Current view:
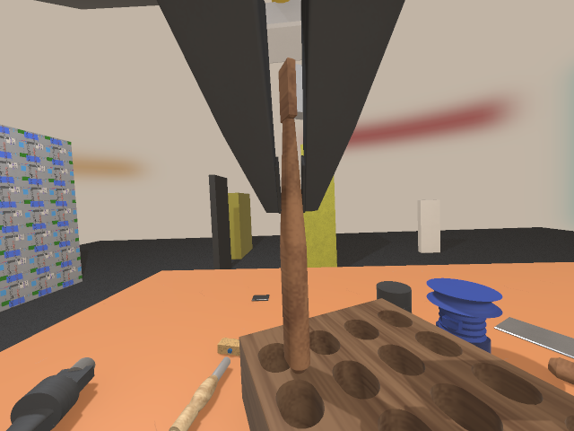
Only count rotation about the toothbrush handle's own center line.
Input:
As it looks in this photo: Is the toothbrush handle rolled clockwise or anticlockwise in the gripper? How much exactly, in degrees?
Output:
23 degrees anticlockwise
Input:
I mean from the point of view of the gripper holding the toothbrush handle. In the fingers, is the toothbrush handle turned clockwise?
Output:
no
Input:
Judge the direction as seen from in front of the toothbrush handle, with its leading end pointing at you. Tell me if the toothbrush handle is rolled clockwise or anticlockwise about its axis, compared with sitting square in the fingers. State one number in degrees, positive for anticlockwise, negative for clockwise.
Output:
-23
